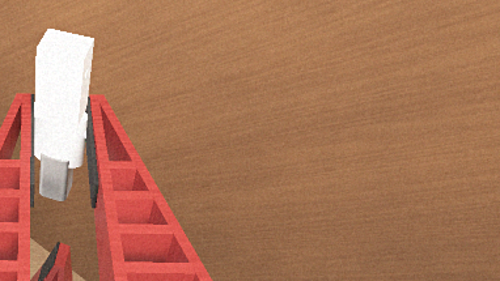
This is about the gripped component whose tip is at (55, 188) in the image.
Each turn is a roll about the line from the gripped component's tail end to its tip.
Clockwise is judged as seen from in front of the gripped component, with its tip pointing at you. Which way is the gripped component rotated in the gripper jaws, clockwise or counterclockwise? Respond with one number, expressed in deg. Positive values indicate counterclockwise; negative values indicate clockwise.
20
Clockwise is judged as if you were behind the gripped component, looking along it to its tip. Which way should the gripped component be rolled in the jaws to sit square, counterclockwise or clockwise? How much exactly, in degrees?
Counterclockwise, 20°
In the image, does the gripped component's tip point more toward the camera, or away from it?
Away
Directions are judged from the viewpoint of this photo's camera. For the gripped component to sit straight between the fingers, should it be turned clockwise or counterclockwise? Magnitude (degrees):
Counterclockwise, 20°
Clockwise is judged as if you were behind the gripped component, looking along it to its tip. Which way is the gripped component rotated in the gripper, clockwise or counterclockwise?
Clockwise
